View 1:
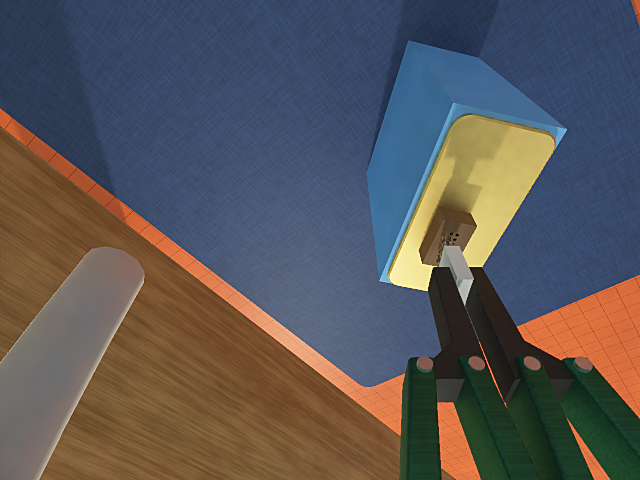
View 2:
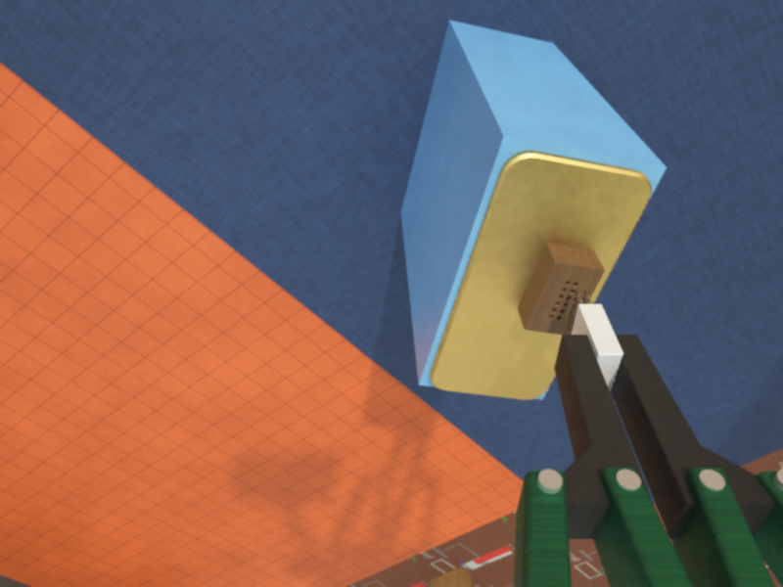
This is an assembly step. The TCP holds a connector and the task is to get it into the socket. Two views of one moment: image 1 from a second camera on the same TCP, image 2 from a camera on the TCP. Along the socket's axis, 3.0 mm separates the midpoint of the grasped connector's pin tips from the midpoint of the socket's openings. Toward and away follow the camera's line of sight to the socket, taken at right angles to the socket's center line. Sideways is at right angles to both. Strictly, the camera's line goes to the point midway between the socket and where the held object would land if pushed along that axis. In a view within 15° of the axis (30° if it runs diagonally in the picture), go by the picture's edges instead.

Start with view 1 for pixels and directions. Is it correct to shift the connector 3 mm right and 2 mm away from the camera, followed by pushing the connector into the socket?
Not yet. Turn the connector 11.9° clockwise, as seen from its rear end. Then make that move, and push it straight in.
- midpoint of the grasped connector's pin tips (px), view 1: [442, 248]
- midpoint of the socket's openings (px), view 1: [448, 245]
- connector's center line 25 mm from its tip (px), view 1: [458, 289]
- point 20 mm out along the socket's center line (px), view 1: [459, 276]
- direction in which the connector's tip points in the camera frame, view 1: [0.00, -0.61, 0.79]
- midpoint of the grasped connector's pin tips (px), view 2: [576, 308]
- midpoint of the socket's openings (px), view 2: [563, 301]
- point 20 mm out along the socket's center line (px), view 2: [583, 347]
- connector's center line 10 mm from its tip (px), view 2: [585, 331]
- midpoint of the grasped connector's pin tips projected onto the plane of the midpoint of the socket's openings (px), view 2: [573, 302]
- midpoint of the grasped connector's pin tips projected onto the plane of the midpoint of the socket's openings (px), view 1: [441, 244]

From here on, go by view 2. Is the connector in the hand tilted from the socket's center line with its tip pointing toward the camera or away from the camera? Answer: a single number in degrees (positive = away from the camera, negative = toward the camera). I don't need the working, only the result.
+1.5
